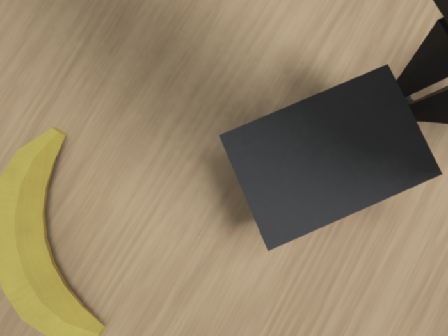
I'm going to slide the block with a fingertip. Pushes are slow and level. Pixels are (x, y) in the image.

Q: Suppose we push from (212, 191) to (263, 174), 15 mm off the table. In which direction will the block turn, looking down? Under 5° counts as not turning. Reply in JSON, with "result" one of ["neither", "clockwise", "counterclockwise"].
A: {"result": "neither"}
